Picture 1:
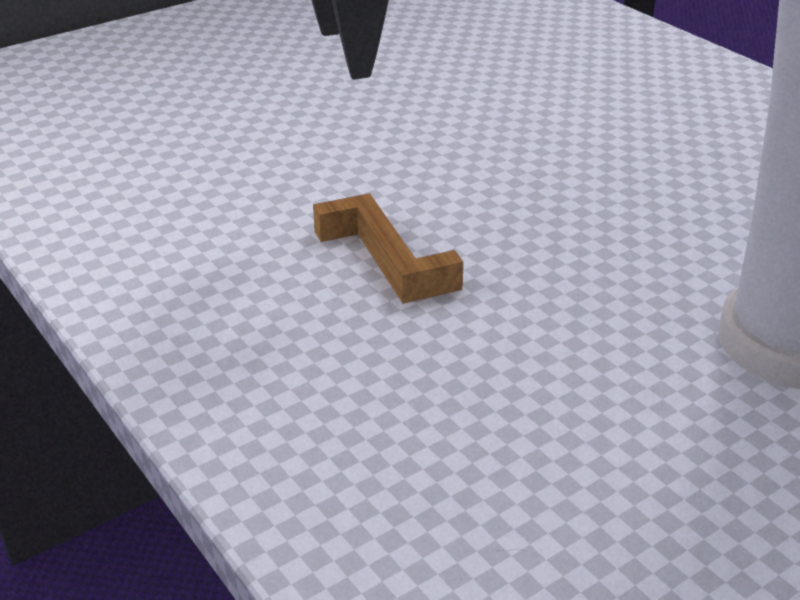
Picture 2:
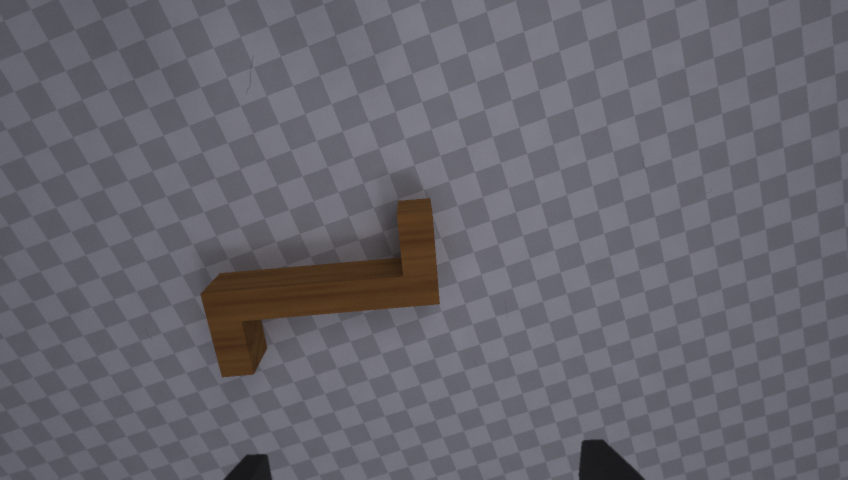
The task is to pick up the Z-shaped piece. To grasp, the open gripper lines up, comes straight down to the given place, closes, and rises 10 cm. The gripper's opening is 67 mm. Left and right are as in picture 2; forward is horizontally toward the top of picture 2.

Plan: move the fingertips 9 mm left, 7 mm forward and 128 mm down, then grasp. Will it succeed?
Yes
